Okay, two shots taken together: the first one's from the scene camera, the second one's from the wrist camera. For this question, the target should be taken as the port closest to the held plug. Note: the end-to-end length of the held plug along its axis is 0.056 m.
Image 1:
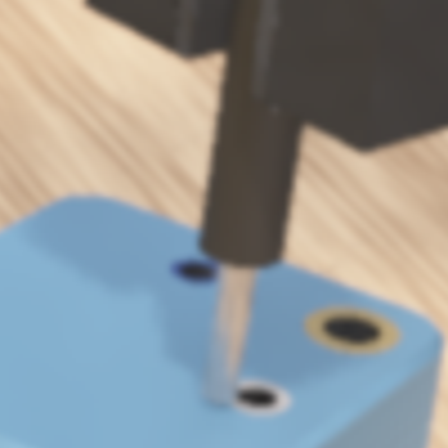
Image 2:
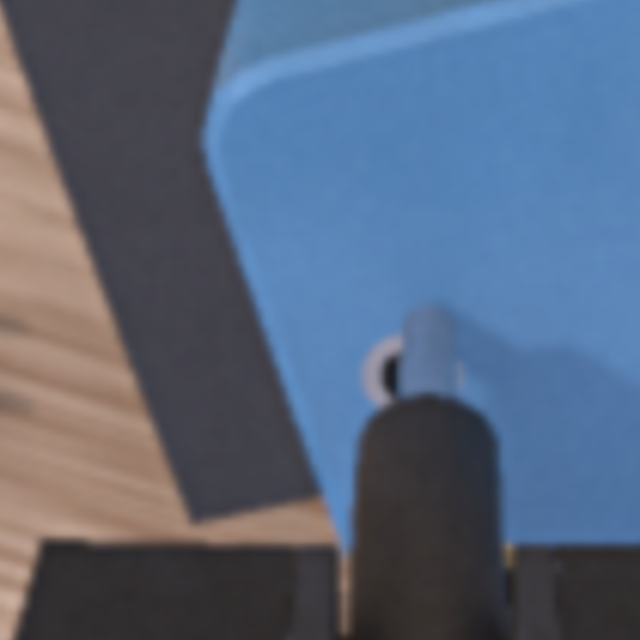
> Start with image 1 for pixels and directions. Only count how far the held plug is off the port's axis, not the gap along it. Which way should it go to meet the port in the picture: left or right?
Right

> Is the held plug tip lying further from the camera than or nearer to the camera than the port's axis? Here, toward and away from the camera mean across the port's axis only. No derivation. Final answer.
nearer

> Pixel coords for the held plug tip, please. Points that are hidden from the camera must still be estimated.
(219, 398)

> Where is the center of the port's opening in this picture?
(257, 398)

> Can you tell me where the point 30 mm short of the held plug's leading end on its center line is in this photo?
(256, 146)

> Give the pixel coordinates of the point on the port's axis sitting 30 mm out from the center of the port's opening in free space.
(292, 147)

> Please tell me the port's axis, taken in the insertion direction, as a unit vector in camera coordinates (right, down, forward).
[-0.15, 0.93, 0.34]

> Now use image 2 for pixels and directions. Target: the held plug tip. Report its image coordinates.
(429, 325)

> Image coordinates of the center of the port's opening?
(411, 376)

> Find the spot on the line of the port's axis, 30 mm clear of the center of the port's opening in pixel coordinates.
(408, 608)

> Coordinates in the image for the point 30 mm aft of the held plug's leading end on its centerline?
(426, 557)

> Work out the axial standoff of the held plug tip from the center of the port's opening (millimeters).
1 mm

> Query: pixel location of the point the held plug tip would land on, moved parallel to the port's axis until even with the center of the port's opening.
(429, 321)

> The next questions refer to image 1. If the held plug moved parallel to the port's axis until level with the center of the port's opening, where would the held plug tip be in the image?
(218, 404)
